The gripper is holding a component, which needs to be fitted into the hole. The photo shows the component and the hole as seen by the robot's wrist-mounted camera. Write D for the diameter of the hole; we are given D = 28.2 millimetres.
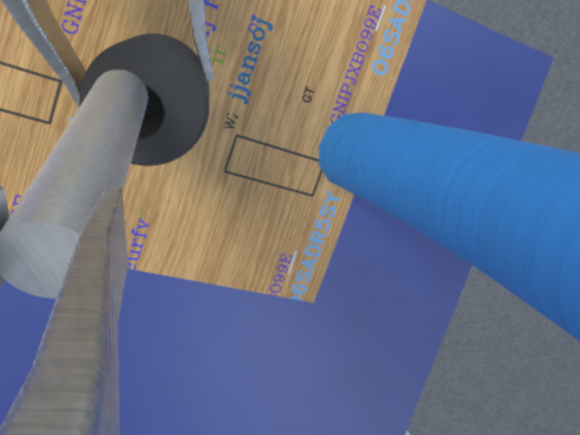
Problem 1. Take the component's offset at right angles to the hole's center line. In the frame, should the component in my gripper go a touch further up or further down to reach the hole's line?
down

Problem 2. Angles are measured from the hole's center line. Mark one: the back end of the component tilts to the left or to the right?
right

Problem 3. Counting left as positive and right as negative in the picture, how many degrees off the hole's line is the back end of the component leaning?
-2°

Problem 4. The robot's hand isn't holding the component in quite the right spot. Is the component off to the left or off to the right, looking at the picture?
It's off to the left.

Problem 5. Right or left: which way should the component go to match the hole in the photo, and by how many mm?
Right, 4.2 mm

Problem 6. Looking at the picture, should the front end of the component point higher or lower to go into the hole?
lower

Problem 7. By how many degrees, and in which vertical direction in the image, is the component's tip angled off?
10° up
